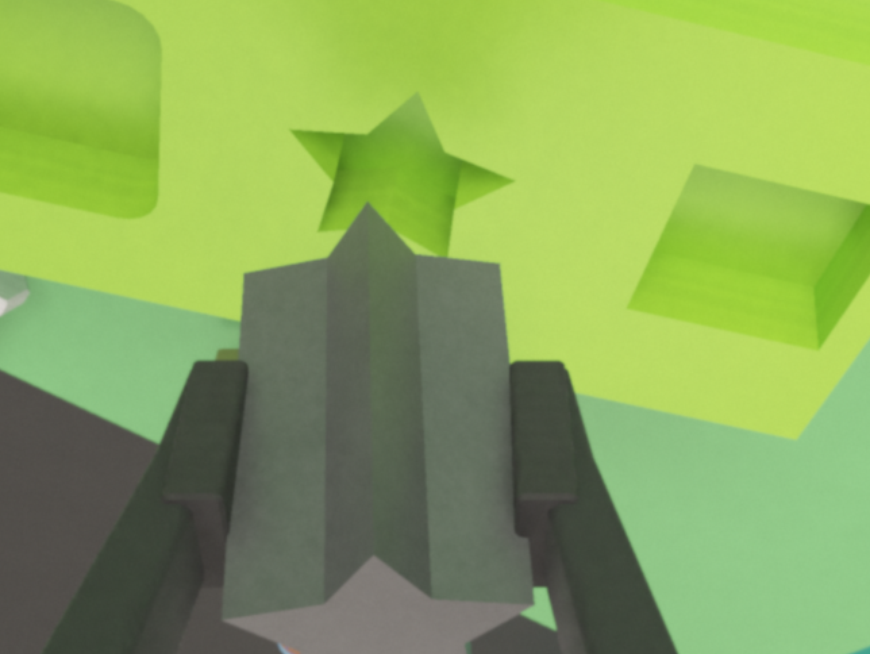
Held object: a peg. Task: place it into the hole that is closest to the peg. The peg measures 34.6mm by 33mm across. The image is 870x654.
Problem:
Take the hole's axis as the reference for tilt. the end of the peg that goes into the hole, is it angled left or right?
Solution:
left
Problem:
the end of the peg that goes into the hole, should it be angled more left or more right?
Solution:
right
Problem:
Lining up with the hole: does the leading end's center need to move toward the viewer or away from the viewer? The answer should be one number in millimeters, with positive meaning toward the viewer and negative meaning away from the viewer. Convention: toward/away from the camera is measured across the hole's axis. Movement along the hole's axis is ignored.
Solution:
-5
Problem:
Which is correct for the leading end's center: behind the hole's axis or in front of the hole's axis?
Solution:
in front
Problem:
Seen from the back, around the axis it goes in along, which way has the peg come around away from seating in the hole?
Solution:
Counterclockwise
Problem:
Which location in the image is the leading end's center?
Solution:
(374, 295)
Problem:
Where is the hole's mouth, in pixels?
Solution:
(397, 182)
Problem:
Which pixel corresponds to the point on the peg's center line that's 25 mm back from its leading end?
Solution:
(377, 443)
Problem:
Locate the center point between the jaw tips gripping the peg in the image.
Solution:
(381, 405)
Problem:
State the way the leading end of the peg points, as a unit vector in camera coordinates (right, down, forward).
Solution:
[-0.05, -0.79, 0.62]
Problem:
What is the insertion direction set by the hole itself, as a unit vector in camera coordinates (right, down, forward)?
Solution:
[0.11, -0.78, 0.62]
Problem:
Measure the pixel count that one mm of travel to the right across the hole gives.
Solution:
6.5
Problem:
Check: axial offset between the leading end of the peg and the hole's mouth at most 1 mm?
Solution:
no
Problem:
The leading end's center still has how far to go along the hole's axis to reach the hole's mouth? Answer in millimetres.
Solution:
28 mm
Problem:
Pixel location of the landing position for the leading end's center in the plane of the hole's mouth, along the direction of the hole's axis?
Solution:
(402, 157)
